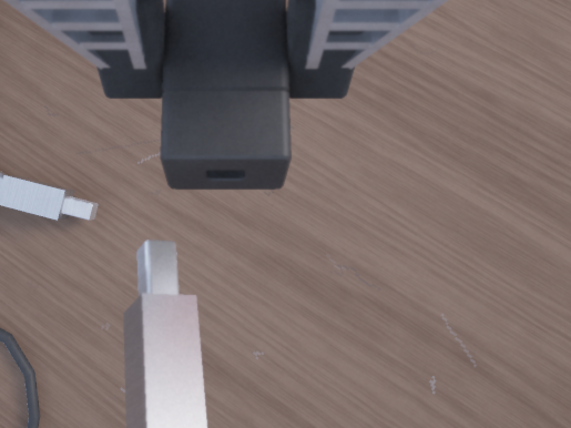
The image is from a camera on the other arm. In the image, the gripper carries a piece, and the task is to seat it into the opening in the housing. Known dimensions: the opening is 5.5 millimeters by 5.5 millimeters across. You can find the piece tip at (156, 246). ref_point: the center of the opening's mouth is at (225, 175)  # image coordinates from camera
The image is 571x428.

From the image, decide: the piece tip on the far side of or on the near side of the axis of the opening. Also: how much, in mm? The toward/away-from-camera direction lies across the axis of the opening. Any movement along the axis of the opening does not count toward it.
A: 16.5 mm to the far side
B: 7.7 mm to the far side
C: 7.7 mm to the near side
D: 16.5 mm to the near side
B
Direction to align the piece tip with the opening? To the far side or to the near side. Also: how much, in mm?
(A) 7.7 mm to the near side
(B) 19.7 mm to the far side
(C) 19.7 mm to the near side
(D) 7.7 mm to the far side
A
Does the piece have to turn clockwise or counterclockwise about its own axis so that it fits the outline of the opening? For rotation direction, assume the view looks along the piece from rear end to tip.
Counterclockwise
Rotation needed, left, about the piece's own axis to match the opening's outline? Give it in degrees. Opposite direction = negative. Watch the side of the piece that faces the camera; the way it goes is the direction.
24
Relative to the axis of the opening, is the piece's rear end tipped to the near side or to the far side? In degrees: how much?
Near side, 12°
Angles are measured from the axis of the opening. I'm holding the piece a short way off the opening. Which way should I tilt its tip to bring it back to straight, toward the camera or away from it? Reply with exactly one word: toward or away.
toward
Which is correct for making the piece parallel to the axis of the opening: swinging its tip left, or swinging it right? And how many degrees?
Right, 5°
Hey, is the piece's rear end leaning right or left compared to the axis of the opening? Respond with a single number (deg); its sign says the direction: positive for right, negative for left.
5
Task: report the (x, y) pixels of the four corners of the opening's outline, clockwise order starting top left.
(206, 170), (245, 170), (244, 180), (207, 180)
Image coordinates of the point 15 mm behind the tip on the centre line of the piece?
(161, 352)
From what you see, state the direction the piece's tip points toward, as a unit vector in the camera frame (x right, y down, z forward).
[-0.10, -0.82, 0.57]
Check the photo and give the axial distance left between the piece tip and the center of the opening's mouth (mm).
8.8 mm
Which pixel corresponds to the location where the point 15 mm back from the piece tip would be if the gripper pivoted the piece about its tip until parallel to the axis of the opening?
(152, 356)
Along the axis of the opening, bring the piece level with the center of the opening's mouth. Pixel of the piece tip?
(158, 187)
